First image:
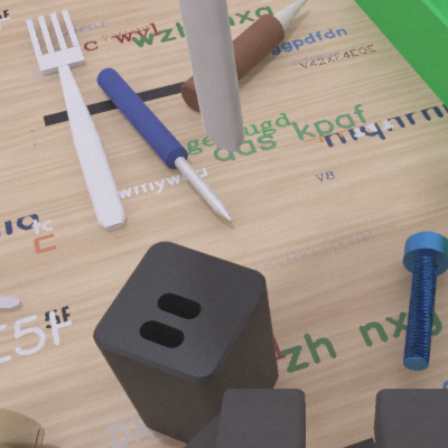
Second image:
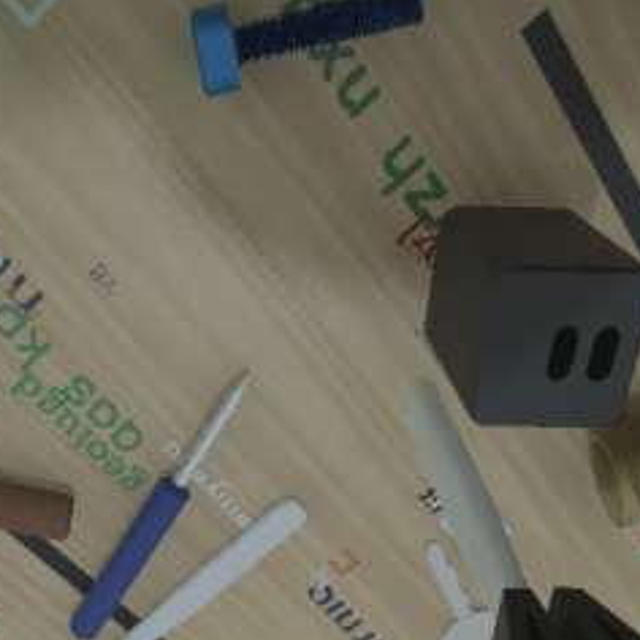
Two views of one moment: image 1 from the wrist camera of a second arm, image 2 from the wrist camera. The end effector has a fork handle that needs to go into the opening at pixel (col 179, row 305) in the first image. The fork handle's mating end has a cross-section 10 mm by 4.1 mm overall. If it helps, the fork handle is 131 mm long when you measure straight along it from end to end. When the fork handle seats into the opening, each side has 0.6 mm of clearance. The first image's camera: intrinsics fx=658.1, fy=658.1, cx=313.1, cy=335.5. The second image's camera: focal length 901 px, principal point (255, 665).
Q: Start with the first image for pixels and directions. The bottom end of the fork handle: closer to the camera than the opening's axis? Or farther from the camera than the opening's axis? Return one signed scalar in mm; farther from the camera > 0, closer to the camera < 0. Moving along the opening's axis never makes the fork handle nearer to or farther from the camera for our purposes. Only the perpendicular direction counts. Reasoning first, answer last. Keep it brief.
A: The first image: leading end at (227, 146), opening at (179, 305)
The second image: leading end at (416, 395), opening at (562, 353)
Let g be the gap along the axis, d the offset away from the first image's camera, and s the offset to the right in the first image
s ≈ 20.0 mm
In the first image it looks 32.0 mm out along the axis: 0.58 g + 0.81 d - 0.09 s = 32.0
In the second image it looks -22.8 mm across the axis (right is positive): -0.98 d + 0.19 s = -22.8
Solving: g = 20.4 mm, d = 27.1 mm
=> 27.1
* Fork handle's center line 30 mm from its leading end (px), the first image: (207, 30)
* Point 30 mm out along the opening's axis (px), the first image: (150, 223)
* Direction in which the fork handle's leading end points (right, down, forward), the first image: [0.02, 0.51, 0.86]
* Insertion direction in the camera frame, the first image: [0.02, 0.51, 0.86]
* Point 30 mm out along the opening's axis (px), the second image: (615, 414)
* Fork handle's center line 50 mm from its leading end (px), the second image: (481, 536)
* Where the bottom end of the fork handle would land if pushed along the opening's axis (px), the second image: (397, 355)
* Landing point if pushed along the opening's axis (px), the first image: (237, 205)
